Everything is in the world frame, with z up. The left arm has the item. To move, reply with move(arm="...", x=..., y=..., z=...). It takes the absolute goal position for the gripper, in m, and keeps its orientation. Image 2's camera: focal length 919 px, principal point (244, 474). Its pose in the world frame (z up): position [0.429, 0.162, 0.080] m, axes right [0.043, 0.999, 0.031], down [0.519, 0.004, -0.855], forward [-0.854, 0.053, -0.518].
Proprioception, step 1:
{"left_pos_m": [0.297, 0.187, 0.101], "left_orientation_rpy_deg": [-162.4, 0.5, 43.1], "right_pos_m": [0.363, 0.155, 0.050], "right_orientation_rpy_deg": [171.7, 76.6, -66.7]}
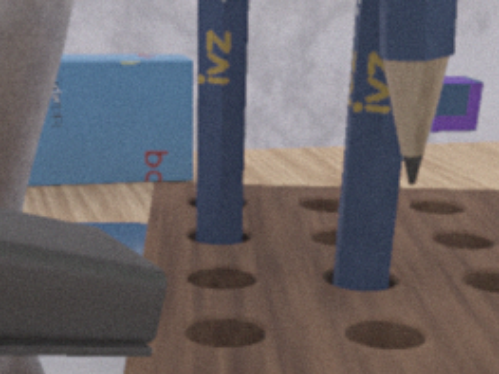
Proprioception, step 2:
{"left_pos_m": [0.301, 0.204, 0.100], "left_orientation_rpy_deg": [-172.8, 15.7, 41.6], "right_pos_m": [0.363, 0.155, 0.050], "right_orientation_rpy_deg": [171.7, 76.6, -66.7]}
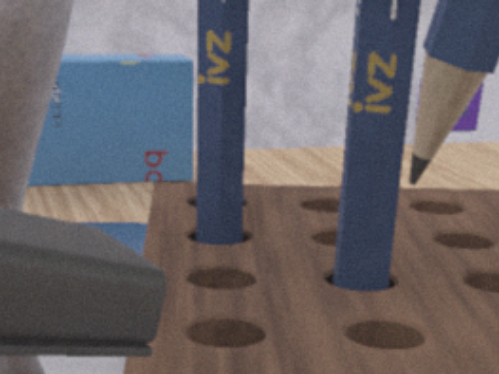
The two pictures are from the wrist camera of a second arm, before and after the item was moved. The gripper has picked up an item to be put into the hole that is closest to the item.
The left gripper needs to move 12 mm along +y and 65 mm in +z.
move(arm="left", x=0.301, y=0.216, z=0.165)
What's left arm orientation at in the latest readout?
[-172.8, 15.7, 41.6]
